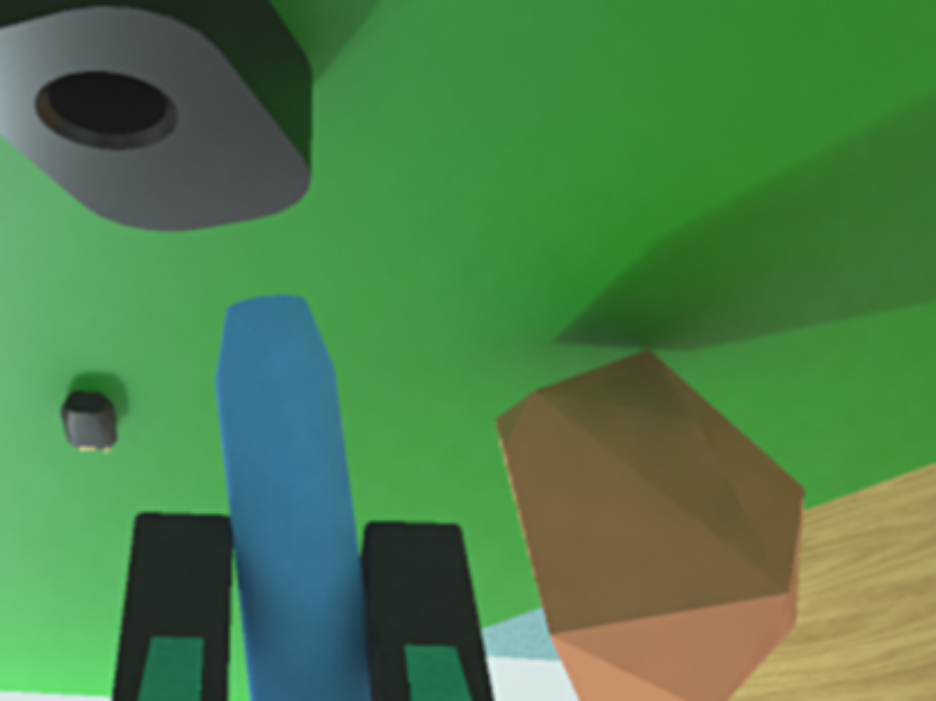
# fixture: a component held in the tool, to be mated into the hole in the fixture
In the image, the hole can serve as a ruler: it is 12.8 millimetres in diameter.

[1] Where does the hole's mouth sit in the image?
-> (106, 112)

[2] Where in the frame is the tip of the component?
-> (266, 305)

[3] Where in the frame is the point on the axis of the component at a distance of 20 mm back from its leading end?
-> (289, 499)

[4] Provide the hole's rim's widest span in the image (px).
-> 120

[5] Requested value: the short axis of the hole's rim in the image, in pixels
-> 64

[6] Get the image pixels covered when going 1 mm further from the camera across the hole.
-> 5.1

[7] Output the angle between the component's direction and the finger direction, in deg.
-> 43.2

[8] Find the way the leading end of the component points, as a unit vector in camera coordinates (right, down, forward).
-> [-0.12, -0.97, 0.23]

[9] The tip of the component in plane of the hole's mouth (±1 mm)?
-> no

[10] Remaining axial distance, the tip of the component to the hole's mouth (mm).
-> 21 mm

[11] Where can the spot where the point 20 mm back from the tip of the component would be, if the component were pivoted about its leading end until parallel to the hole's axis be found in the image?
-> (260, 494)

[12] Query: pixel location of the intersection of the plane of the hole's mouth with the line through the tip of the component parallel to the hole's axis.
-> (271, 134)

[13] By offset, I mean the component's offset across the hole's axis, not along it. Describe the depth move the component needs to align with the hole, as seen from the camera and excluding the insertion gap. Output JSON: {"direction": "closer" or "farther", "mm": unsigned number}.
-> {"direction": "closer", "mm": 2}

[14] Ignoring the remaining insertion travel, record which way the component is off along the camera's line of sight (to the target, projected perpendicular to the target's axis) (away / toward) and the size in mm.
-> Away, 2 mm

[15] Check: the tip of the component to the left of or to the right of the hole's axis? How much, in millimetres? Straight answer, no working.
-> 18 mm right

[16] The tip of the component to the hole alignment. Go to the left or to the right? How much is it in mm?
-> 18 mm left

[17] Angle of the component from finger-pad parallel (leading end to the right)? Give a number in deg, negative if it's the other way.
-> -8.8

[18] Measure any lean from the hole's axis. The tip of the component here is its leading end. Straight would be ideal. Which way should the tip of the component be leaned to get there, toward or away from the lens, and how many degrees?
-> Away from the lens, 9.4°

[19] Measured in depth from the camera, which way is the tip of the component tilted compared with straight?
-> Toward the camera

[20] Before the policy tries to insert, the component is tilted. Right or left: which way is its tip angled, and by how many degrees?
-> Left, 9.2 degrees

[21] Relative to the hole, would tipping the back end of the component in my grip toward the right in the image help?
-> No
